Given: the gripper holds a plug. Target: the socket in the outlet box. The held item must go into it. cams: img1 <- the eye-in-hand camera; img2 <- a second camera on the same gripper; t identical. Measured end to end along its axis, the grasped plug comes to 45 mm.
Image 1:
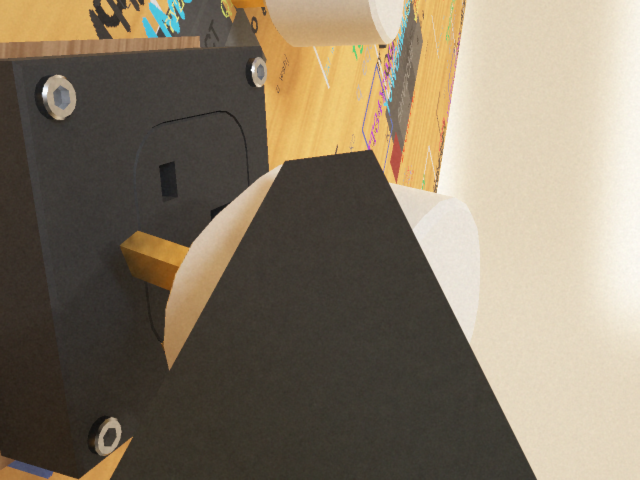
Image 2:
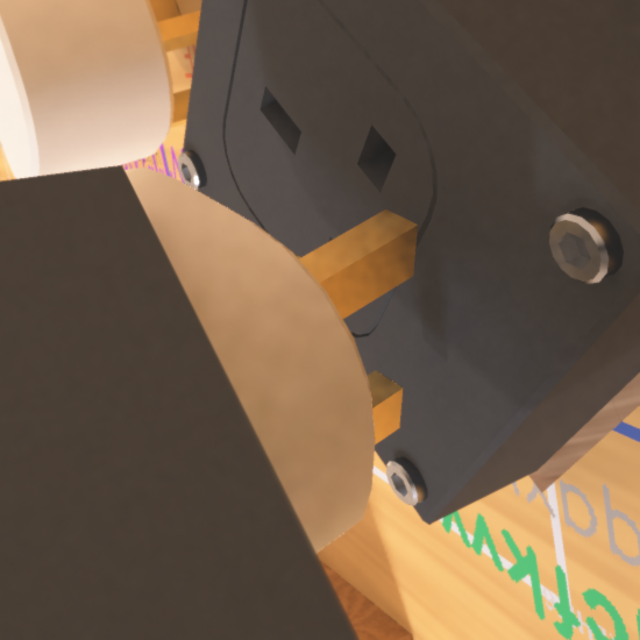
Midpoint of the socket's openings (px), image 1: (202, 225)
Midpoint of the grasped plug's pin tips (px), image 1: (190, 268)
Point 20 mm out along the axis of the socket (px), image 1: (289, 233)
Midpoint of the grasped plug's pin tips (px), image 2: (331, 285)
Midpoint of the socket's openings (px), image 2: (311, 161)
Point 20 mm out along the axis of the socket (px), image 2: (172, 218)
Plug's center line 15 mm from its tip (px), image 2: (231, 344)
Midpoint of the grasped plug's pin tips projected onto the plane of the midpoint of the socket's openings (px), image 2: (398, 255)
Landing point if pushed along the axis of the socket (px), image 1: (148, 263)

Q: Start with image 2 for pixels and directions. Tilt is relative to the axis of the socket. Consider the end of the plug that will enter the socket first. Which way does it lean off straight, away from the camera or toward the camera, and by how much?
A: Away from the camera, 10°

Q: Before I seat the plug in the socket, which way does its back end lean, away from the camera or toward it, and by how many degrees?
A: Toward the camera, by 10 degrees.

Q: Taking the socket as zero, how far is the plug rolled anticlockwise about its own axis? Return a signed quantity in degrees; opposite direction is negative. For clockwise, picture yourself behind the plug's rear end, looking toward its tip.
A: 22

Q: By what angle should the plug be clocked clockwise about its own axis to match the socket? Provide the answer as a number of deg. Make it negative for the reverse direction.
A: 22

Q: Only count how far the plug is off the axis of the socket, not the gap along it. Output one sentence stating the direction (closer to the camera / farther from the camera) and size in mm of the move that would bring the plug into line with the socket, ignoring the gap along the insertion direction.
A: Move it 10 mm farther from the camera.

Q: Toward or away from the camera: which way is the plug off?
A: Toward the camera

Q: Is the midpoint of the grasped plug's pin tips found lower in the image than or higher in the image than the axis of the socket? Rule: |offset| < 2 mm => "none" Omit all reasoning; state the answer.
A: Lower

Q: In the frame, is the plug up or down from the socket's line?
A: It's down from the line in the frame.

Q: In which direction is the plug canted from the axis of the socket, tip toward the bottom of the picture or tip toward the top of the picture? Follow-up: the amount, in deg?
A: Up, 5°

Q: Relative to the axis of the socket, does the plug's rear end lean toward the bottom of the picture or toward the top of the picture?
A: Down
